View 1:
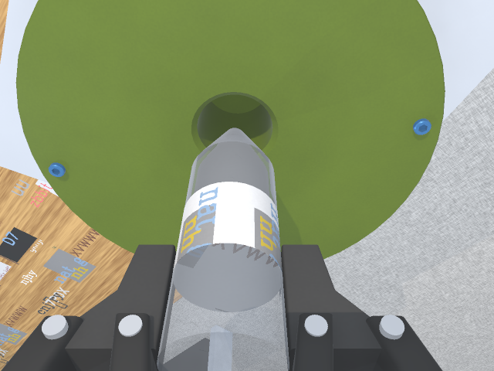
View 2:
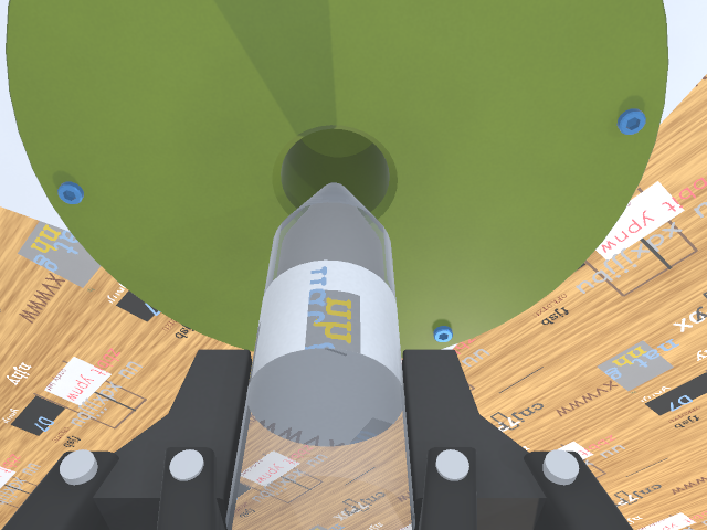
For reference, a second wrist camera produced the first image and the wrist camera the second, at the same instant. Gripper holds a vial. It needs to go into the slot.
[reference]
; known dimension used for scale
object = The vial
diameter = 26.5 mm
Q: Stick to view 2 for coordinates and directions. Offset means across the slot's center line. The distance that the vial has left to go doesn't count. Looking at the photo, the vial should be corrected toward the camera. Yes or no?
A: Yes

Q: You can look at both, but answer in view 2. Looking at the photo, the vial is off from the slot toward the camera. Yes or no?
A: No

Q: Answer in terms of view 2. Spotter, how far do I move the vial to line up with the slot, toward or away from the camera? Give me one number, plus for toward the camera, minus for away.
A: +1 mm
